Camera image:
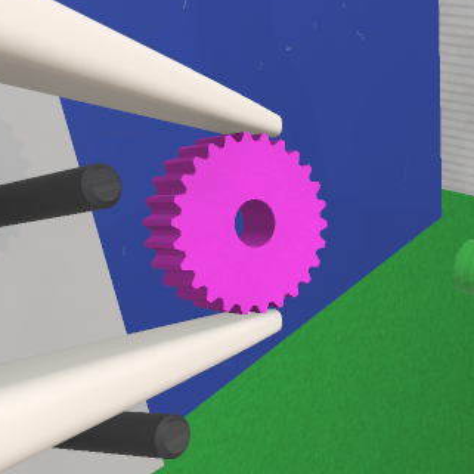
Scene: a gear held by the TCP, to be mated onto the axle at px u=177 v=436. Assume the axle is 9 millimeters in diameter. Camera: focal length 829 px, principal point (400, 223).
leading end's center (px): (224, 223)
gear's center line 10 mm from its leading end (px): (251, 223)
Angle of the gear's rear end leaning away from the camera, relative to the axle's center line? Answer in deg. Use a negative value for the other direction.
-11
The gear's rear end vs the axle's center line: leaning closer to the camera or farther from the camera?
closer
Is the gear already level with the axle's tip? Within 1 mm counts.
no
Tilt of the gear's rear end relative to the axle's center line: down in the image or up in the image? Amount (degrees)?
down, 6°
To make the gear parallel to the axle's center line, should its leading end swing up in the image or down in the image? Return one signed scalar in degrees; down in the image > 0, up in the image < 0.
6
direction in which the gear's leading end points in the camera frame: [-0.69, 0.00, 0.73]
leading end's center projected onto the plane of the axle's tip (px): (187, 228)
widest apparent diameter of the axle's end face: 33 px
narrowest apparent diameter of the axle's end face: 24 px
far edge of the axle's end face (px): (189, 434)
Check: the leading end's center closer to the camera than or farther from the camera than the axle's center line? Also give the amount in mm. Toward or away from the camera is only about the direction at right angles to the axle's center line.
farther, 2.7 mm
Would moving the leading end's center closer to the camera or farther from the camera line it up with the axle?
closer
